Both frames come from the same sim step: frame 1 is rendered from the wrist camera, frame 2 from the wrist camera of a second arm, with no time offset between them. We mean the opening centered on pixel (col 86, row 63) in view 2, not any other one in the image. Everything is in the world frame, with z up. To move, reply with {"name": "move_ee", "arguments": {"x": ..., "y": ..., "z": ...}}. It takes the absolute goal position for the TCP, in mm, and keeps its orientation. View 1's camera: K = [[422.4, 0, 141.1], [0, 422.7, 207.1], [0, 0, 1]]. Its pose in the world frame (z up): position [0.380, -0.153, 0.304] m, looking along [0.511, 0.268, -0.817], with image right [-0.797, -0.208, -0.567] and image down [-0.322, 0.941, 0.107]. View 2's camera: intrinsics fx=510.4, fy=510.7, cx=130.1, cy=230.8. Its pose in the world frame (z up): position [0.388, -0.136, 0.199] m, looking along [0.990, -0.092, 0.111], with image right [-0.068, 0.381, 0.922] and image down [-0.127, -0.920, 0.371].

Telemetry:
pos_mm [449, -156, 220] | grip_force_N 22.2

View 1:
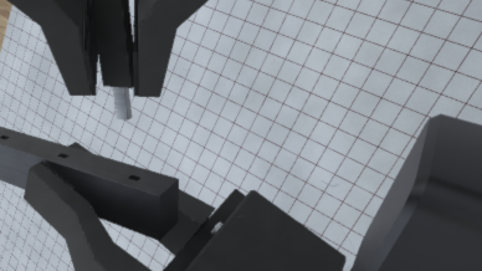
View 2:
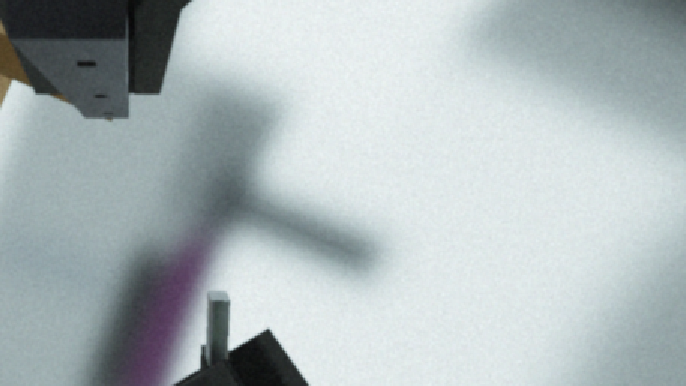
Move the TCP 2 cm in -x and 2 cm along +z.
{"name": "move_ee", "arguments": {"x": 429, "y": -156, "z": 240}}
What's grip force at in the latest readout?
22.2 N
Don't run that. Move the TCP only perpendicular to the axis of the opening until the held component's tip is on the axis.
{"name": "move_ee", "arguments": {"x": 459, "y": -162, "z": 206}}
